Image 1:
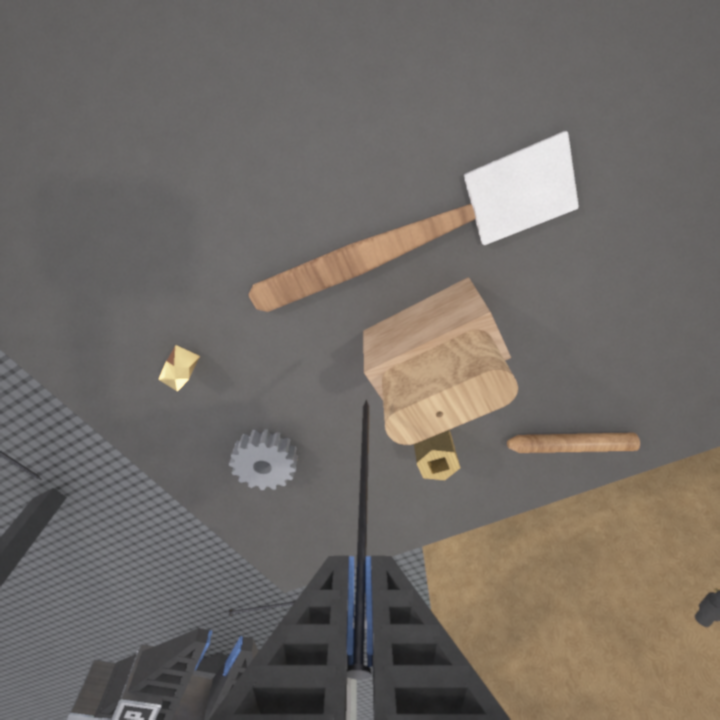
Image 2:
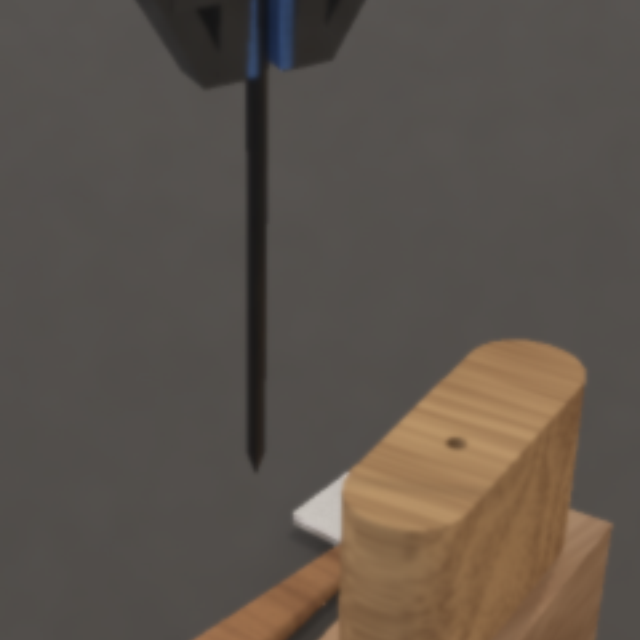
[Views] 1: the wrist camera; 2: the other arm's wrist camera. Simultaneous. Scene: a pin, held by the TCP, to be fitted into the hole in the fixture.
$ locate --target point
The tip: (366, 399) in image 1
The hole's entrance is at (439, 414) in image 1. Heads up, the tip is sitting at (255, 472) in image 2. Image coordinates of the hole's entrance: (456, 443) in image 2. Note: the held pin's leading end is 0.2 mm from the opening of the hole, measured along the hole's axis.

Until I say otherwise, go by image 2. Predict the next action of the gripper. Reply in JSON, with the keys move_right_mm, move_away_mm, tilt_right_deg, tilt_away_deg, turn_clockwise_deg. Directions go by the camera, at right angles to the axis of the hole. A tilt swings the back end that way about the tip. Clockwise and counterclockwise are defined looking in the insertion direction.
{"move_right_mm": 25.5, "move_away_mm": 7.8, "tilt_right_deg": -1, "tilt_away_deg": 6, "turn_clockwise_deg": 0}
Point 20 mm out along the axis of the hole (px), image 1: (449, 454)
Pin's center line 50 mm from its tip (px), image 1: (362, 535)
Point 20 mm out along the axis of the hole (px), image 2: (466, 308)
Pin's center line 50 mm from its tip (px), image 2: (257, 120)
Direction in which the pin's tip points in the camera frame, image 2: [0.02, 0.72, 0.69]
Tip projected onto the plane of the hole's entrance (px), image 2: (255, 473)
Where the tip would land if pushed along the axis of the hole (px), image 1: (366, 399)
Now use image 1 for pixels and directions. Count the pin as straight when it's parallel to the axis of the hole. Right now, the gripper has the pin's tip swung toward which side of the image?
Right
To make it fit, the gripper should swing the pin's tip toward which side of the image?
Left
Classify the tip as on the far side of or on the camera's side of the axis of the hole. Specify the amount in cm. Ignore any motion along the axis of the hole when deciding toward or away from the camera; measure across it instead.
Camera's side, 1.07 cm
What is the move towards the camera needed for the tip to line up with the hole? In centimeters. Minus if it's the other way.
-1.07
